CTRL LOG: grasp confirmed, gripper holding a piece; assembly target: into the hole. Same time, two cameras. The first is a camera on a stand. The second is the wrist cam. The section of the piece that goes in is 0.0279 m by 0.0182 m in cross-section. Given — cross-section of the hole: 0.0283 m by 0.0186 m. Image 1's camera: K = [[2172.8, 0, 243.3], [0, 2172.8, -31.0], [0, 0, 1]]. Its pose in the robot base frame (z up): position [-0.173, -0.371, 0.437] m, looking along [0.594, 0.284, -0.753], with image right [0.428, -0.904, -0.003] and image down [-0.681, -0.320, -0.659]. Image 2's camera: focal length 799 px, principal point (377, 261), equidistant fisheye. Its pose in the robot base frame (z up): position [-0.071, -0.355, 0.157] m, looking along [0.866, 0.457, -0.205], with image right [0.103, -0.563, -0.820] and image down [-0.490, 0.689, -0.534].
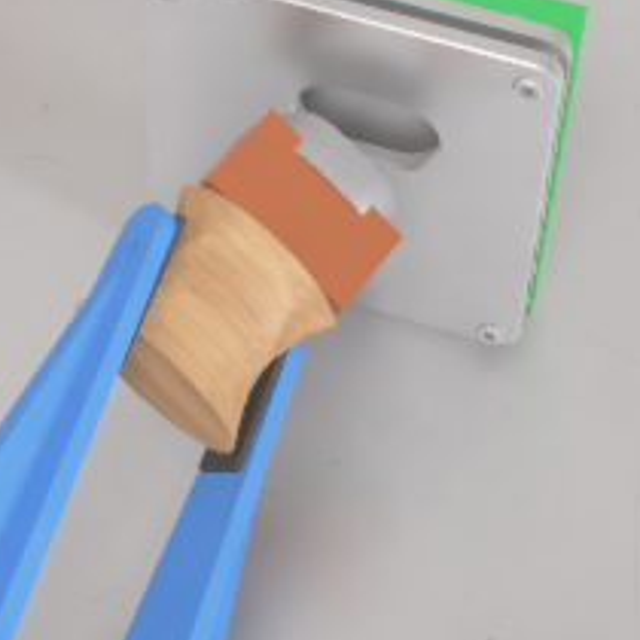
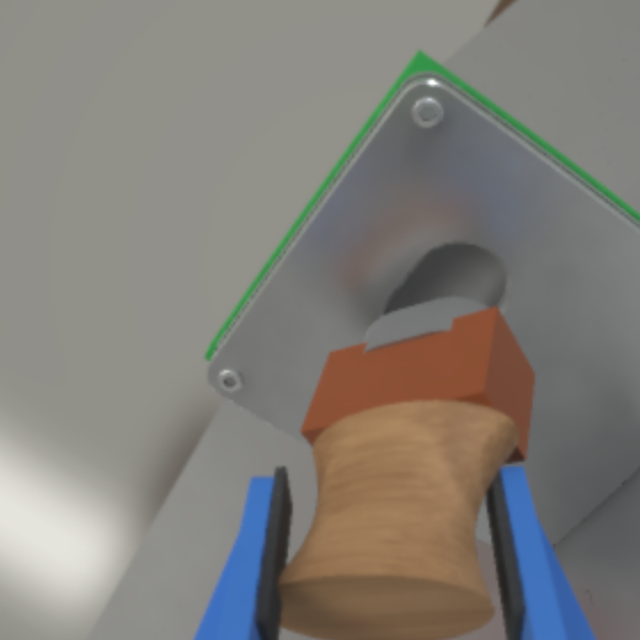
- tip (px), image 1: (338, 164)
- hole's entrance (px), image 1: (365, 128)
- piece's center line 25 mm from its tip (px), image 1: (260, 254)
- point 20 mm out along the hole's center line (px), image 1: (332, 211)
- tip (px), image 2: (436, 339)
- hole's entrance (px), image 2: (444, 307)
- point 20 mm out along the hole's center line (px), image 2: (448, 362)
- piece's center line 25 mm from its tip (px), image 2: (411, 443)
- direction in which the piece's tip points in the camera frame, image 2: [0.21, -0.60, 0.77]
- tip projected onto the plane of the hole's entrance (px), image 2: (435, 313)
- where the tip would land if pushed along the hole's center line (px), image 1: (355, 123)
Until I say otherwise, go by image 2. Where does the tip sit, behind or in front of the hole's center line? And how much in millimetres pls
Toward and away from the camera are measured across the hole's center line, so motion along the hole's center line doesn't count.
1.1 mm behind
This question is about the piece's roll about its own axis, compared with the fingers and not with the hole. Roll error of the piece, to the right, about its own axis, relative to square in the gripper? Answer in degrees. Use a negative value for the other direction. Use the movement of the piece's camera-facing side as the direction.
-27
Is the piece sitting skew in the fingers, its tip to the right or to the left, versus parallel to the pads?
right
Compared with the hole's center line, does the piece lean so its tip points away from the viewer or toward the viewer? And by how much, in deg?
12° toward
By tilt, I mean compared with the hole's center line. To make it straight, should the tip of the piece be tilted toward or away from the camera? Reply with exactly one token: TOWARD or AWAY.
AWAY
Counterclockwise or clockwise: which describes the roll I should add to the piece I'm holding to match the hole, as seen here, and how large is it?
Counterclockwise, 27°.
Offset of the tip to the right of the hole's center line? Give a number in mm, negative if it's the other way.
-1.9
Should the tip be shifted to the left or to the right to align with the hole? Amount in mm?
1.9 mm right
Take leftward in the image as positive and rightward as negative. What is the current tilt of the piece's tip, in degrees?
-11°
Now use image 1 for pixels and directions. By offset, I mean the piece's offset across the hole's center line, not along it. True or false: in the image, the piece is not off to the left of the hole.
False
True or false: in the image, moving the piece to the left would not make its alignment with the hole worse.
False
